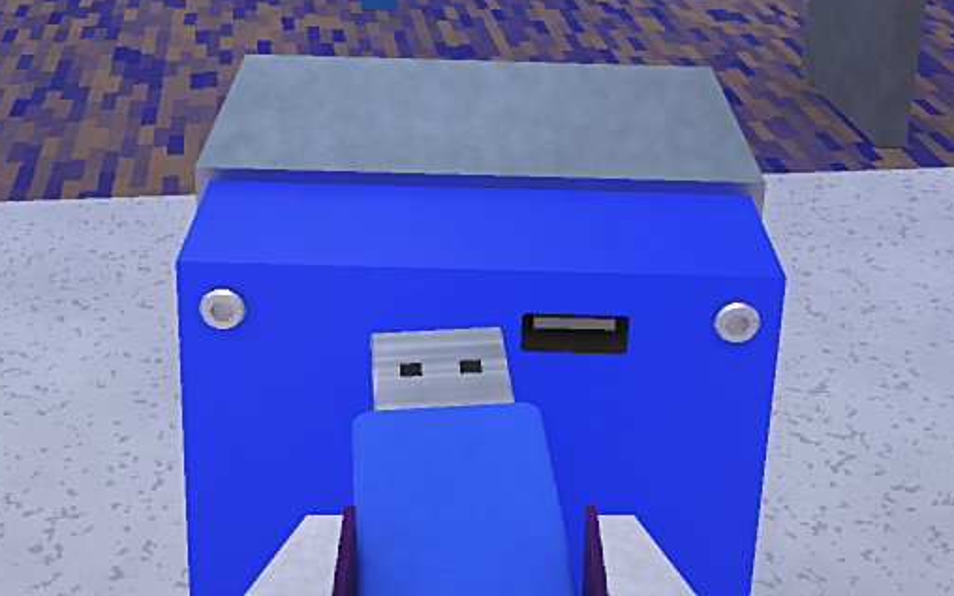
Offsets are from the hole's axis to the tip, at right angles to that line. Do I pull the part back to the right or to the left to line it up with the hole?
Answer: right

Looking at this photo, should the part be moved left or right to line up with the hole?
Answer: It should be moved right.

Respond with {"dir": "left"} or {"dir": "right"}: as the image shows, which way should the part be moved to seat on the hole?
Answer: {"dir": "right"}

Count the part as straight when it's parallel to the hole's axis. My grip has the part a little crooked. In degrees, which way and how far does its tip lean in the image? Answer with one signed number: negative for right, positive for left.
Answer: 5°

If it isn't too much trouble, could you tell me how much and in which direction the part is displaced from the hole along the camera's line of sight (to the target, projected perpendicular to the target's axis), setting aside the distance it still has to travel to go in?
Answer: 18.5 mm toward the camera

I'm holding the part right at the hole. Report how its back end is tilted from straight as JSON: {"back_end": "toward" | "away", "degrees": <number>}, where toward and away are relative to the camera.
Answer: {"back_end": "away", "degrees": 7}

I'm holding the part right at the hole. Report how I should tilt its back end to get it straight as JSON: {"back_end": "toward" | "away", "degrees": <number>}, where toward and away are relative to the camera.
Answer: {"back_end": "toward", "degrees": 7}

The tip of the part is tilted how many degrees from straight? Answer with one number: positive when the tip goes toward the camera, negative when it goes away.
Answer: +7°
